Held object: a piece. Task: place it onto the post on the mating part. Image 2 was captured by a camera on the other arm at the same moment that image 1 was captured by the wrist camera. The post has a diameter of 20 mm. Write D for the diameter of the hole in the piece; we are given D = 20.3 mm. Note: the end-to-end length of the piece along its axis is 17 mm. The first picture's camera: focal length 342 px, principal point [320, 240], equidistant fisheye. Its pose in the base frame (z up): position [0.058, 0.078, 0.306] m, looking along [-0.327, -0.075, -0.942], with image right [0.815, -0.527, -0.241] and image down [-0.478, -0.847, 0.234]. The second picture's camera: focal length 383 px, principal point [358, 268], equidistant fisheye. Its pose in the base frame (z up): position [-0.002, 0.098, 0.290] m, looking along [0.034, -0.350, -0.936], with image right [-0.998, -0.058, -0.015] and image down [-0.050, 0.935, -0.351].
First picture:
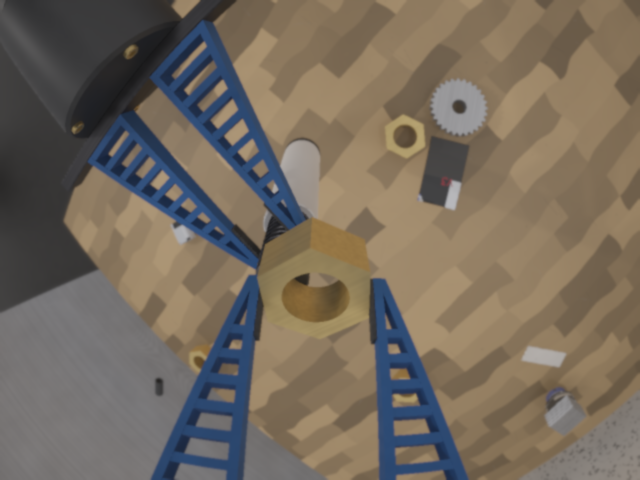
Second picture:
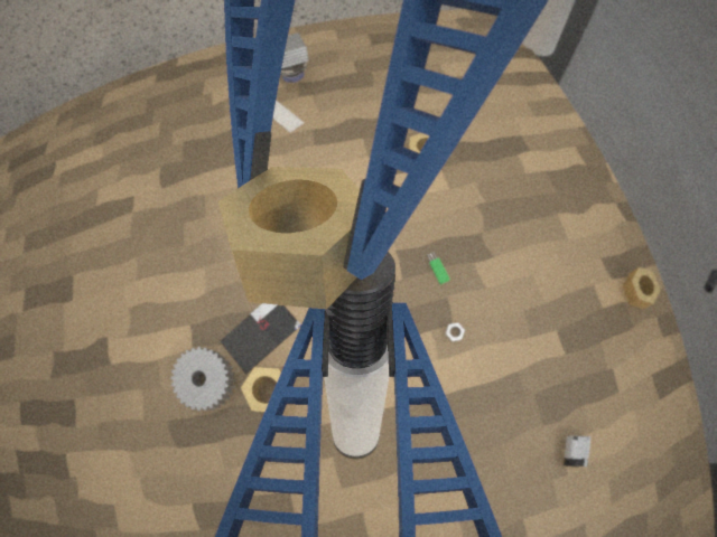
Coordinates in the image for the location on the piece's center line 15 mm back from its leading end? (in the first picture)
[315, 294]

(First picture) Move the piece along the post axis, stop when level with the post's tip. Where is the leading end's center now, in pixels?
[316, 262]

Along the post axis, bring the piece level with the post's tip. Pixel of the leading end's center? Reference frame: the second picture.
[300, 259]

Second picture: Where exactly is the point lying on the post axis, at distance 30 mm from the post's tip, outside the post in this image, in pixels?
[359, 159]

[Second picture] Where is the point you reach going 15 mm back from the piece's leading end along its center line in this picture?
[293, 210]

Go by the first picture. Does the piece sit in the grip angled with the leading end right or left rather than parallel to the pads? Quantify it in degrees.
0°

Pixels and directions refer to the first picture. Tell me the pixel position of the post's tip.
[281, 281]

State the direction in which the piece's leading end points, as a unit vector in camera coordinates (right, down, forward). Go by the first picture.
[0.01, -0.55, 0.83]

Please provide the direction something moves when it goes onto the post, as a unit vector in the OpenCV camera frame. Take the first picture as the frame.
[0.01, -0.55, 0.83]

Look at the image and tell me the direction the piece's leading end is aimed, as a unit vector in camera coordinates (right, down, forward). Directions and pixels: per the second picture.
[-0.01, 0.69, 0.72]

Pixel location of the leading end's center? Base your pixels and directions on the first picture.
[316, 264]

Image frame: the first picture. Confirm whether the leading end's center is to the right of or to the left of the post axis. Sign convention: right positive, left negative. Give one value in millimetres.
11

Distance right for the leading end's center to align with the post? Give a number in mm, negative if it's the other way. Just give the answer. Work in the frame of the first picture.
-11

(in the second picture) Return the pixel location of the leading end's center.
[299, 257]

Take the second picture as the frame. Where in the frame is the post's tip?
[358, 264]

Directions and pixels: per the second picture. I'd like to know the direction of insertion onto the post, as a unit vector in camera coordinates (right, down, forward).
[-0.01, 0.69, 0.72]

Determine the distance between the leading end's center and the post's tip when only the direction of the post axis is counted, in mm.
1 mm

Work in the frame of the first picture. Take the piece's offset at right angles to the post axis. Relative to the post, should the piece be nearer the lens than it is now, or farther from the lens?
Farther

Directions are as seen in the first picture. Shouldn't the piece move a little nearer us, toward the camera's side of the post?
No

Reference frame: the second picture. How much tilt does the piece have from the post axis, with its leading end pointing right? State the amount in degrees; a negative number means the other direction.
0

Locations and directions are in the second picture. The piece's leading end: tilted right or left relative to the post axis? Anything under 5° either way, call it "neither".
neither
